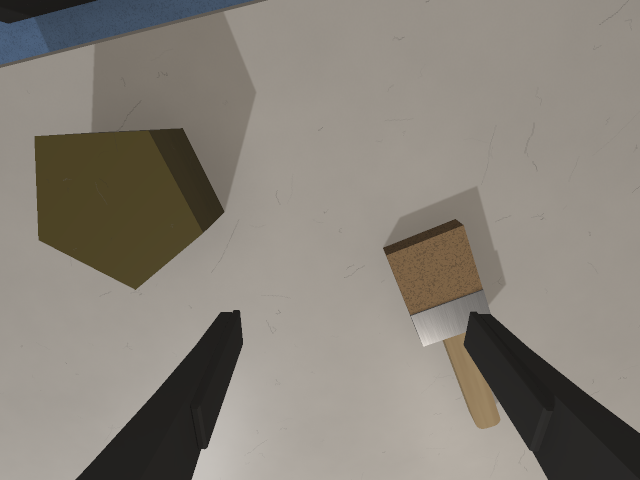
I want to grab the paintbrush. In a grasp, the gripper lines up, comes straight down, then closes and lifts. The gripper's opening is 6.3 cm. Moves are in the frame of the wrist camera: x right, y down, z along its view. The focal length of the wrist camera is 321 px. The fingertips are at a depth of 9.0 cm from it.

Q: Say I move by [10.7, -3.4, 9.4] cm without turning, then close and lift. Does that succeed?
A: No.
